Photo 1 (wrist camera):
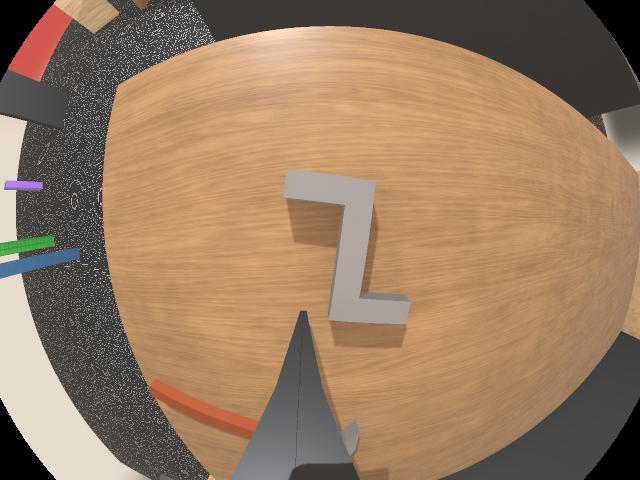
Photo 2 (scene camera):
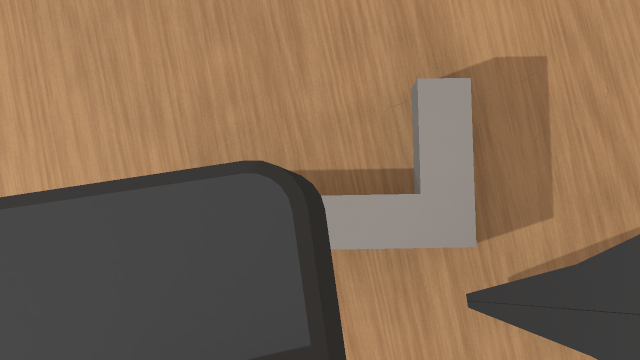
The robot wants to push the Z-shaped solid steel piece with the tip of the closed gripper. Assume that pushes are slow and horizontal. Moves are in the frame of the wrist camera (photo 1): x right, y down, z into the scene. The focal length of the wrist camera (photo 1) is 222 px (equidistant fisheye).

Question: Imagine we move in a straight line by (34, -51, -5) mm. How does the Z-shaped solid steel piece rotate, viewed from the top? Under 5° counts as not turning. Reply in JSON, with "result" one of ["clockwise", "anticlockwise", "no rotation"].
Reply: {"result": "anticlockwise"}
